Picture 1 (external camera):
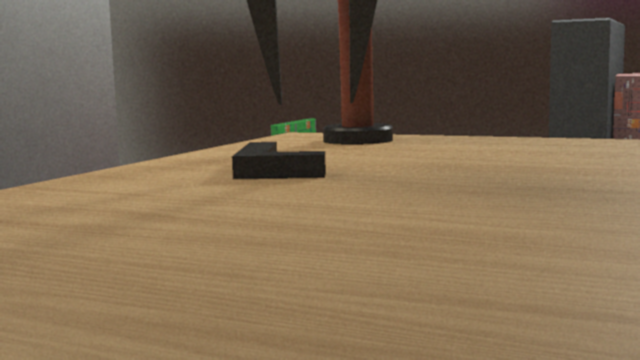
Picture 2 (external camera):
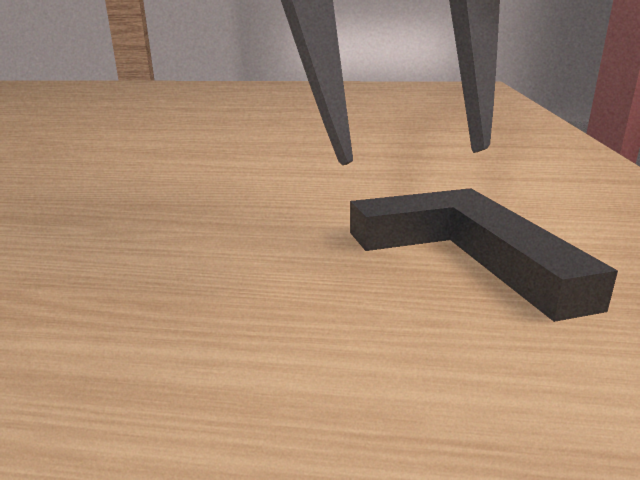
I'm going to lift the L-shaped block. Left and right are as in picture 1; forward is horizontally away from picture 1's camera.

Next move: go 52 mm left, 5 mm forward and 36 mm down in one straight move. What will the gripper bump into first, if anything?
Nothing
